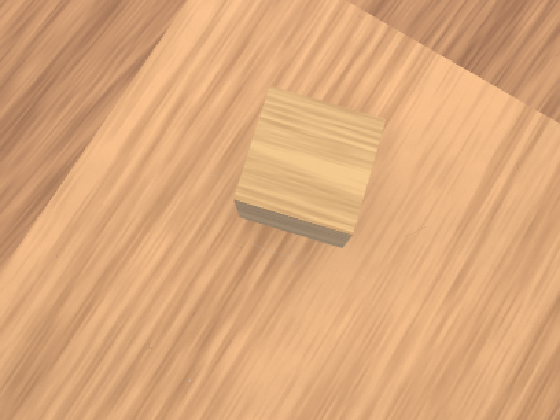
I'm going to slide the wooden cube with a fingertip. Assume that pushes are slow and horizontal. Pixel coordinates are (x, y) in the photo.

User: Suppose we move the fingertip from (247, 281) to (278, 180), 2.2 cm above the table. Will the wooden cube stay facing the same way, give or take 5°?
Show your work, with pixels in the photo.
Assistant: In the photo, it goes mostly up.
The center of mass is at (308, 171).
The push's line passes left of the center of mass.
Pushing up, left of the center of mass, turns it clockwise.
Answer: No
